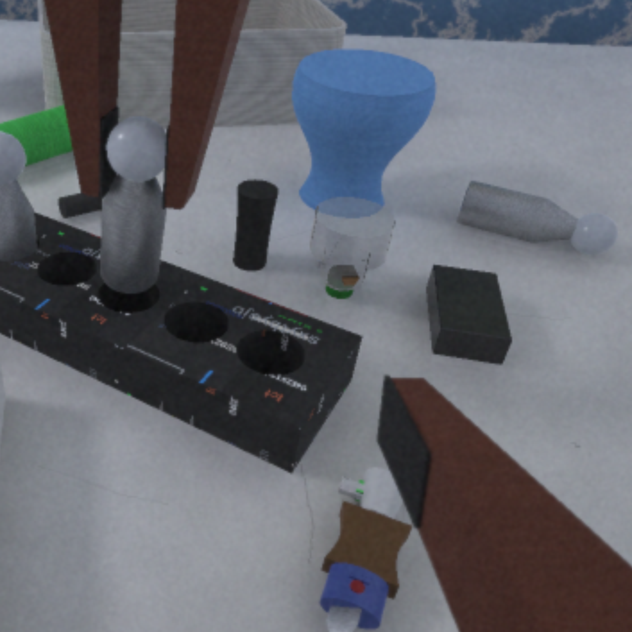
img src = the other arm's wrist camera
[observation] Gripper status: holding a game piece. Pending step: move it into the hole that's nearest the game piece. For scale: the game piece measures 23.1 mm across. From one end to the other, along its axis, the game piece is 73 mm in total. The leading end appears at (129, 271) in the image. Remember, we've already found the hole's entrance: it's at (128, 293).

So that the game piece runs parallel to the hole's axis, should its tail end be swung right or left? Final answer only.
left

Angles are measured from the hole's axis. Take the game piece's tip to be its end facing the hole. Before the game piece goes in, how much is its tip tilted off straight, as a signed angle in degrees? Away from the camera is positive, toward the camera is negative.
+16°

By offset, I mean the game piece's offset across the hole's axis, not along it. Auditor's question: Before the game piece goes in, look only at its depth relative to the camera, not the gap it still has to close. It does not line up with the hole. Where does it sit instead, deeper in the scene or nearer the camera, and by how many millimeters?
Deeper in the scene, 2.2 mm

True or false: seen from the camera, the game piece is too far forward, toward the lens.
False
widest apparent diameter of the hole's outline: 62 px
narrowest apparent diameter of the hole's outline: 37 px
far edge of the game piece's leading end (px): (129, 250)
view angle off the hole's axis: 54°
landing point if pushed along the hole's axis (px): (129, 290)
